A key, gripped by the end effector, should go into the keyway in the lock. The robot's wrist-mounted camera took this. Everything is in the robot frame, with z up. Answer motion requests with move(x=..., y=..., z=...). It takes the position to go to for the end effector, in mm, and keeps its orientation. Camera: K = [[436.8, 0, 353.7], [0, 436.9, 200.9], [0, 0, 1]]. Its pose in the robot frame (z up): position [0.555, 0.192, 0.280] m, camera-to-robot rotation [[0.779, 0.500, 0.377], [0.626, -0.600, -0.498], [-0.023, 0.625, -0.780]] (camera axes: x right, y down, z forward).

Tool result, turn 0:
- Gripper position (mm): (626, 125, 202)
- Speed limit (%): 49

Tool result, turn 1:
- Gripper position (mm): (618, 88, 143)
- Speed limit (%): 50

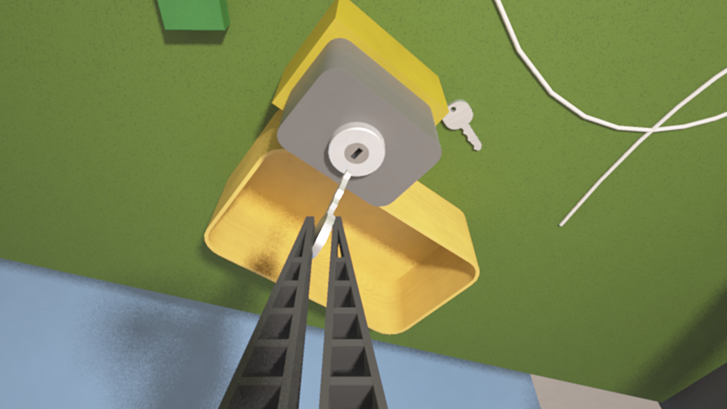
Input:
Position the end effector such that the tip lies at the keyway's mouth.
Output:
move(x=622, y=88, z=124)
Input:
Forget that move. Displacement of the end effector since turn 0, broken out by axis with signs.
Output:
(-8, -37, -59)
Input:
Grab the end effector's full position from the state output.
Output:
(618, 88, 143)
